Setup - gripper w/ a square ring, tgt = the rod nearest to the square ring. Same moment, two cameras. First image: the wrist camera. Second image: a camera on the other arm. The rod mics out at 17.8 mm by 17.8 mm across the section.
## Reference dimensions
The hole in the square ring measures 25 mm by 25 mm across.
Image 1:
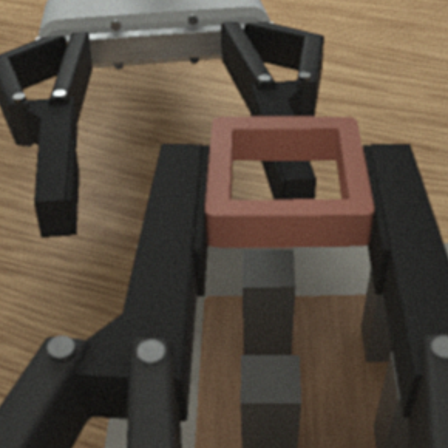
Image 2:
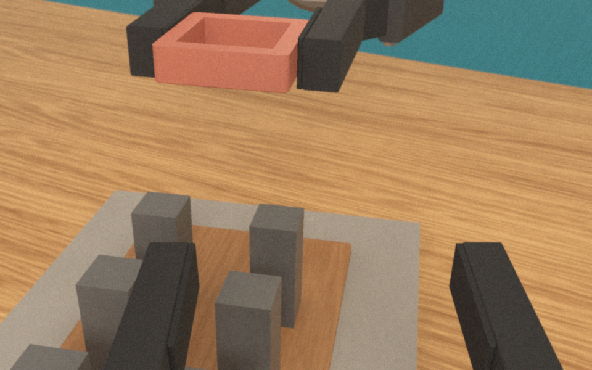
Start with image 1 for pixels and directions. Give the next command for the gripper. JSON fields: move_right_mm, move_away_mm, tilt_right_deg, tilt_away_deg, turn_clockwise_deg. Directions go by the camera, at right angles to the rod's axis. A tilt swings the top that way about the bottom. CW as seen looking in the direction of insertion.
{"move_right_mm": -2.5, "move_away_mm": -0.3, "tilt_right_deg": 0, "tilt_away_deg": 0, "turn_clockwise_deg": 0}
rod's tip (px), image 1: (270, 378)
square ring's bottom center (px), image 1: (286, 194)
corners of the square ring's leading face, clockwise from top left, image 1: (214, 148), (353, 148), (370, 247), (206, 248)
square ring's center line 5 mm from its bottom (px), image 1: (286, 178)
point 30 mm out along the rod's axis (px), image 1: (272, 317)
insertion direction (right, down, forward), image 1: [0.00, 0.84, 0.54]
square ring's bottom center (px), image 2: (237, 66)
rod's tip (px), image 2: (249, 289)
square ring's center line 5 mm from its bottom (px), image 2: (236, 48)
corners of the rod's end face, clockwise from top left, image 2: (229, 270), (281, 276), (270, 310), (214, 302)
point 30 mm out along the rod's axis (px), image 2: (248, 208)
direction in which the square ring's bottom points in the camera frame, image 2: [-0.02, 0.88, 0.47]
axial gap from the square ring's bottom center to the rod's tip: 0.074 m
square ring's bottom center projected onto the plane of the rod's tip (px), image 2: (241, 288)
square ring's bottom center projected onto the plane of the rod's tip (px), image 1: (279, 378)
